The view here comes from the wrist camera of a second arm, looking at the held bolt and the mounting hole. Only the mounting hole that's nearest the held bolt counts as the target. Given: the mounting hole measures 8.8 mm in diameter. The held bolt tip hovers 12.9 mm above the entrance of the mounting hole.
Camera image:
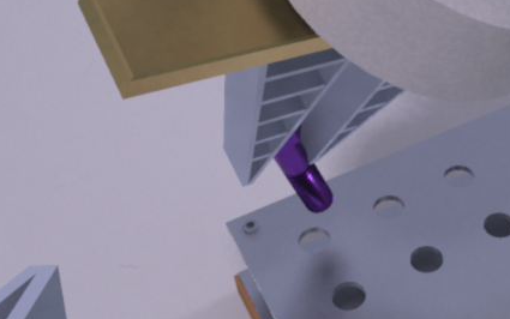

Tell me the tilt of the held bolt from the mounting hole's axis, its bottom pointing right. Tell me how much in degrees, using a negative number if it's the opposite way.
+14.5

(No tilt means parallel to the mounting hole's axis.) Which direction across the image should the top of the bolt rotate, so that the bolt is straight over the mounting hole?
Right

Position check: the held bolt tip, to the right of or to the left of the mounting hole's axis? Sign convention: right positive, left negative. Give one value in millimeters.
+3

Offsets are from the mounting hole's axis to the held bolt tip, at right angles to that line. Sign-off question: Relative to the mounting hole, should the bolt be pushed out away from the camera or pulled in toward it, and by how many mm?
In toward the camera, 2 mm

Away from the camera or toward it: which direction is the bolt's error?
Away from the camera.

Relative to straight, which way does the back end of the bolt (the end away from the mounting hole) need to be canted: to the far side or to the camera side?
Far side
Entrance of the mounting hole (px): x=314, y=239
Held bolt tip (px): x=319, y=200
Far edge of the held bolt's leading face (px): x=317, y=189
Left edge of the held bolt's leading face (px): x=306, y=205
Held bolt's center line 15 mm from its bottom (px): x=300, y=170
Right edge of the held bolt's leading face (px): x=333, y=196
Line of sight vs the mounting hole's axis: 40.0°
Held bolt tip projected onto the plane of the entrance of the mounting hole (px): x=324, y=232
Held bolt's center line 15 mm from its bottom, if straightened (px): x=314, y=160
